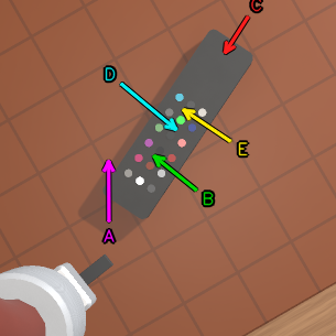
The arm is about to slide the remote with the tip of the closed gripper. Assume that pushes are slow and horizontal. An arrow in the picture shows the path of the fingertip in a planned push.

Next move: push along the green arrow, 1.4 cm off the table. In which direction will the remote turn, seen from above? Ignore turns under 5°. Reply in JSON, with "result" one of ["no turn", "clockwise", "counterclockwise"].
{"result": "clockwise"}
